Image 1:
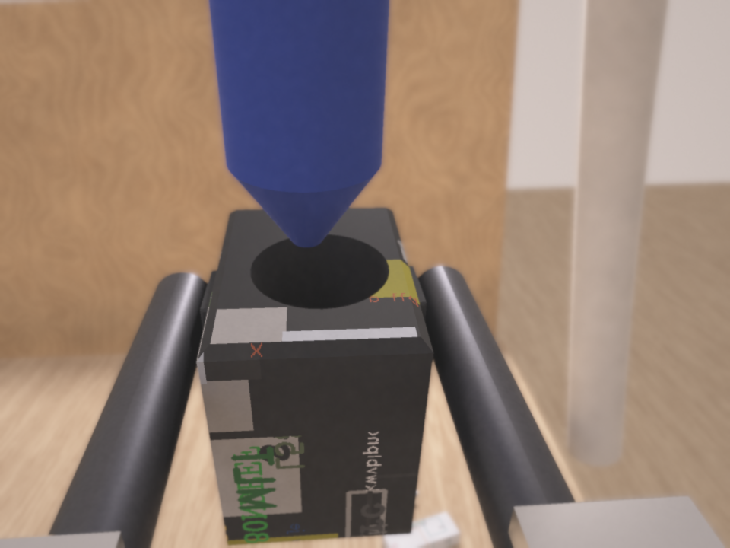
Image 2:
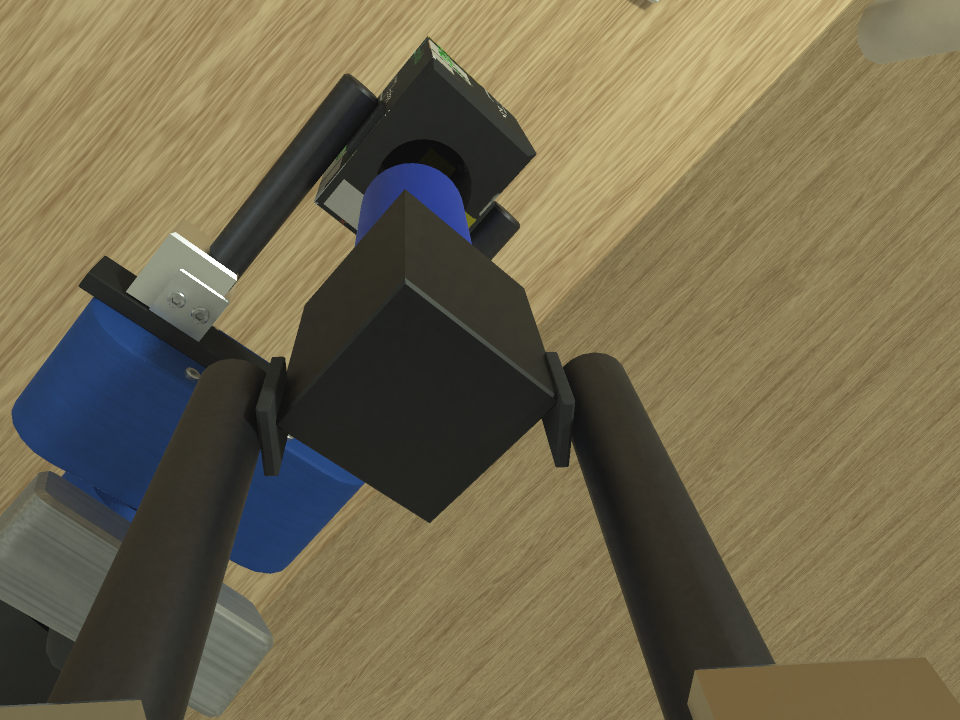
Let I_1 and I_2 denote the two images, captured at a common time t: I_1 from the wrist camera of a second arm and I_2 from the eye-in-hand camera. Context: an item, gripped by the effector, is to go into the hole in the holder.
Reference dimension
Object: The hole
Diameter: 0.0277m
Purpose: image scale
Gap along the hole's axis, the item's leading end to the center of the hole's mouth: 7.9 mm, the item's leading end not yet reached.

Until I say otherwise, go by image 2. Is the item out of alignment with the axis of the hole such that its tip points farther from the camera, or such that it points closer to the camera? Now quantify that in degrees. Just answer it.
0°

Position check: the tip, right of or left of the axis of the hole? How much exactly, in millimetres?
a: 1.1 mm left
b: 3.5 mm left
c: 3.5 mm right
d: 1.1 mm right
b

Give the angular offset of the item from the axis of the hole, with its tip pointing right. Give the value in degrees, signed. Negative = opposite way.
0
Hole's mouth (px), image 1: [320, 267]
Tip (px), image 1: [307, 239]
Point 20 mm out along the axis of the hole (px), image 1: [319, 175]
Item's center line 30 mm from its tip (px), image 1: [302, 78]
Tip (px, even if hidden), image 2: [412, 196]
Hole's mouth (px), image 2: [424, 187]
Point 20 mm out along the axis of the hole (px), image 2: [425, 209]
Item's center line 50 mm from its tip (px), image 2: [414, 262]
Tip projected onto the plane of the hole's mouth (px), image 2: [412, 188]
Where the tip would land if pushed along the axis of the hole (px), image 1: [308, 274]
